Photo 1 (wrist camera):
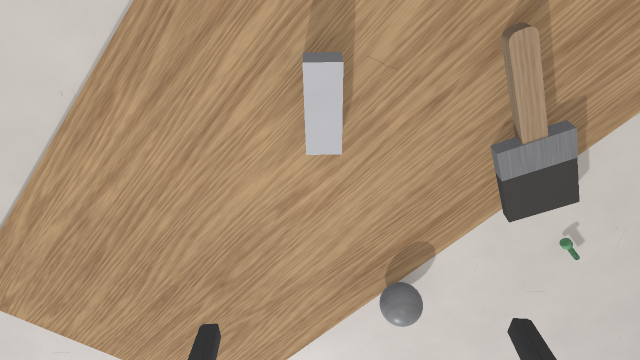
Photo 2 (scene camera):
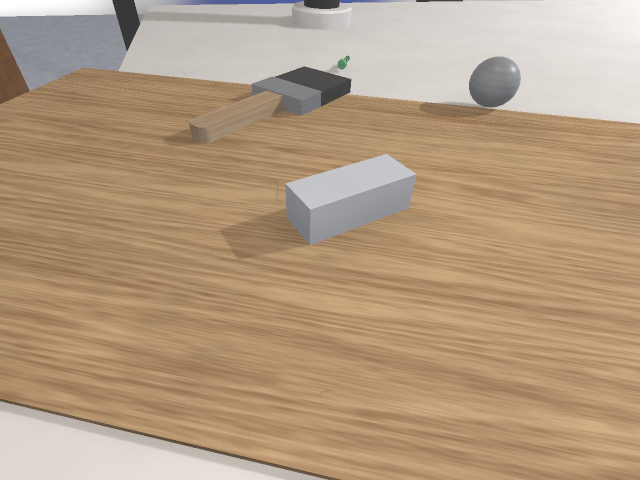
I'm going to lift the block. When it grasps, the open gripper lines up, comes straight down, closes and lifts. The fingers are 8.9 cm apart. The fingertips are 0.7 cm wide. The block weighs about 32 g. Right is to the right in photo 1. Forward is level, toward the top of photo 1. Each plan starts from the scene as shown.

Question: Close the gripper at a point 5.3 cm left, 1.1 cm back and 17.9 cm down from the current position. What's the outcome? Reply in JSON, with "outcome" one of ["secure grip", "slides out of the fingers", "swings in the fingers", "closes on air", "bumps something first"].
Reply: {"outcome": "bumps something first"}

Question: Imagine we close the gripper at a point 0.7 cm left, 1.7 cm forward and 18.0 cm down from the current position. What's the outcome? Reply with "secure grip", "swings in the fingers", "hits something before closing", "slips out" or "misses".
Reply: secure grip

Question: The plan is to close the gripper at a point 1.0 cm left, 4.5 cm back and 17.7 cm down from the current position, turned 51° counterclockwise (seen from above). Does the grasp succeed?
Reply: No

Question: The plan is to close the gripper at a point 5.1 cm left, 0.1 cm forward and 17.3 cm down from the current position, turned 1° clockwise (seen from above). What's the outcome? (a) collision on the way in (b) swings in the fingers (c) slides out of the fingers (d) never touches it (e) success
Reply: a

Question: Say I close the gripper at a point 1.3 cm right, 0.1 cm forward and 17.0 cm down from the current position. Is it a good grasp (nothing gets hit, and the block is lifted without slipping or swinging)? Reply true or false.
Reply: true

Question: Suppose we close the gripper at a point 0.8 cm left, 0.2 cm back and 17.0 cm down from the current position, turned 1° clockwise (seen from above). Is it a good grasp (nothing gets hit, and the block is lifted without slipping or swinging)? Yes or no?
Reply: Yes

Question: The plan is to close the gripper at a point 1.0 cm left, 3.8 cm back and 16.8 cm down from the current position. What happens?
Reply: The fingers miss it, and close on air.

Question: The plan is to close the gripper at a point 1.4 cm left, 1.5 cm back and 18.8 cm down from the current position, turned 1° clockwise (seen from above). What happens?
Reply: A finger hits the table on the way in.

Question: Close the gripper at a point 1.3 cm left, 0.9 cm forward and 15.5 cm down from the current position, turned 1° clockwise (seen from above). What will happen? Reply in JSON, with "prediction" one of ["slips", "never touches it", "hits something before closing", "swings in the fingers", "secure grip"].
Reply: {"prediction": "never touches it"}
